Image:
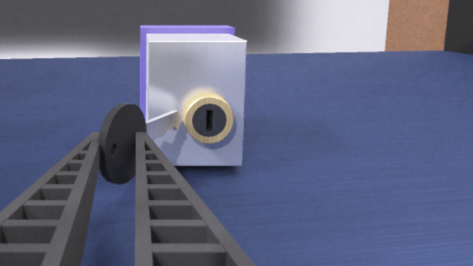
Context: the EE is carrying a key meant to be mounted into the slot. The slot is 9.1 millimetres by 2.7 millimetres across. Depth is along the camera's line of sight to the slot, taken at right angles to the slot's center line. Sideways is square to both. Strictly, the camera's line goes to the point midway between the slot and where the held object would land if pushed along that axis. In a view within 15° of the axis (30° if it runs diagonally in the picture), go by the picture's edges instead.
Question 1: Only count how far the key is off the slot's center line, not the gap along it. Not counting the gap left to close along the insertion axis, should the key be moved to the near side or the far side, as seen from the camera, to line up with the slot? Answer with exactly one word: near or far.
far

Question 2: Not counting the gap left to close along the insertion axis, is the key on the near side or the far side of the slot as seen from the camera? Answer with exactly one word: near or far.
near

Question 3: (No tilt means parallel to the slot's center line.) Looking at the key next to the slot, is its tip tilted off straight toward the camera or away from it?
Its tip is tilted off away from the camera.

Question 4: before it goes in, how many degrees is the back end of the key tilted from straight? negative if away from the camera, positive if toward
+15°

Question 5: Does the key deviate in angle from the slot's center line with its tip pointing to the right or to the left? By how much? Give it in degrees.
right, 26°

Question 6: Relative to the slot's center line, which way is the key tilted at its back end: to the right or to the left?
left

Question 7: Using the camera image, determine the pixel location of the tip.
[178, 119]

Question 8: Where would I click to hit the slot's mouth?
[209, 120]

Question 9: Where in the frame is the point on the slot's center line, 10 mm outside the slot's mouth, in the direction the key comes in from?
[213, 126]

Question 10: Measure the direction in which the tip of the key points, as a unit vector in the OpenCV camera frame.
[0.50, -0.13, 0.86]

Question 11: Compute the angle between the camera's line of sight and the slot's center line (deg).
16°

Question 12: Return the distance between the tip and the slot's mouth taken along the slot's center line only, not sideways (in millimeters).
2.2 mm

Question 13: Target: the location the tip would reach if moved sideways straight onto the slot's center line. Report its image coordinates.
[210, 121]

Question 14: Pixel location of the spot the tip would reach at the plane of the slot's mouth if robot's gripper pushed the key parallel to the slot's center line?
[178, 118]

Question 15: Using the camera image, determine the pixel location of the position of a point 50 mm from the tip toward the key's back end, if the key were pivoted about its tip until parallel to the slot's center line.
[192, 158]
